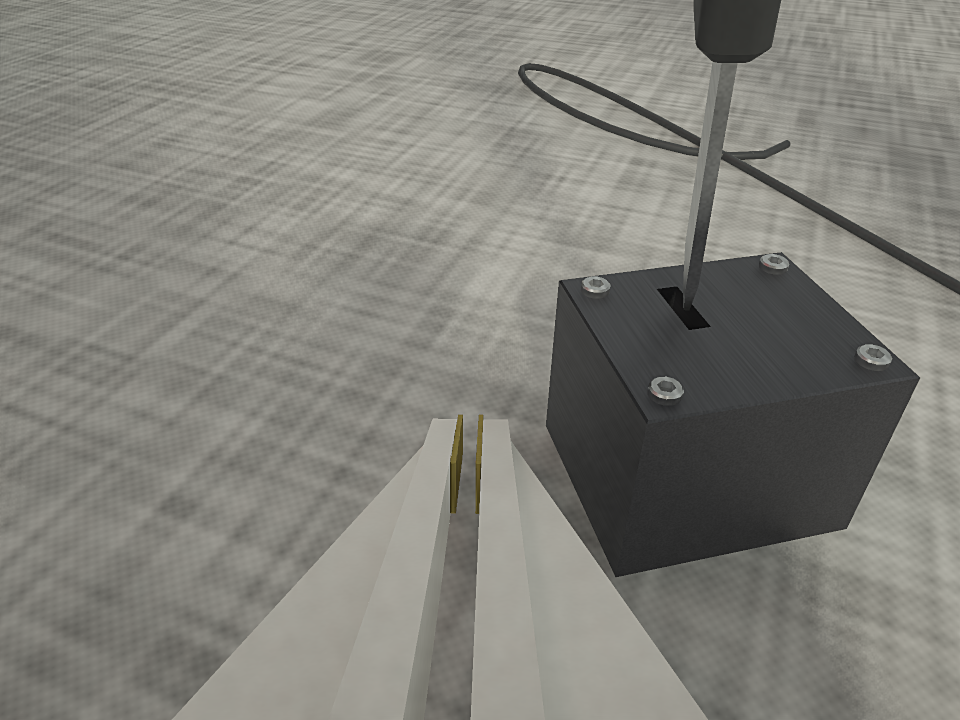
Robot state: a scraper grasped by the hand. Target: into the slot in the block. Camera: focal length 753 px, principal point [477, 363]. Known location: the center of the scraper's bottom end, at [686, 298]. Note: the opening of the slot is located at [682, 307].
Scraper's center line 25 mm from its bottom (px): [704, 181]
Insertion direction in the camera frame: [-0.01, 0.78, 0.62]
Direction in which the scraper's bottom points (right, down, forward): [0.08, 0.69, 0.72]
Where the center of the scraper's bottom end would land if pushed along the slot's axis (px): [683, 308]
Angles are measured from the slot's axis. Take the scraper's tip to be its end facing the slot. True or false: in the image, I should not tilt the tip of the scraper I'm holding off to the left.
False
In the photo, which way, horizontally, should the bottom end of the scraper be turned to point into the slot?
Left
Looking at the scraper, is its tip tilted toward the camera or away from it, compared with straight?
away
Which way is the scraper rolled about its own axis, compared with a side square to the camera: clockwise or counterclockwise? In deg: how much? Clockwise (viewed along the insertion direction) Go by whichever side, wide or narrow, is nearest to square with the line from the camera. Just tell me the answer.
7° counterclockwise
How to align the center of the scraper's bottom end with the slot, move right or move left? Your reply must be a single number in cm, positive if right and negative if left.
-0.02
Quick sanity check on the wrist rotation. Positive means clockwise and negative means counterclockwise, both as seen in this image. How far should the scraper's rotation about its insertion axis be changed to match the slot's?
-24°
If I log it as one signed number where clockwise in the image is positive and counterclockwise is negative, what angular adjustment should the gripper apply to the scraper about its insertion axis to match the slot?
-24°
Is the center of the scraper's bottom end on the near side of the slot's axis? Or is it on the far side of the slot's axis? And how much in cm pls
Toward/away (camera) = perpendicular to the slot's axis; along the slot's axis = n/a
0.04 cm to the near side
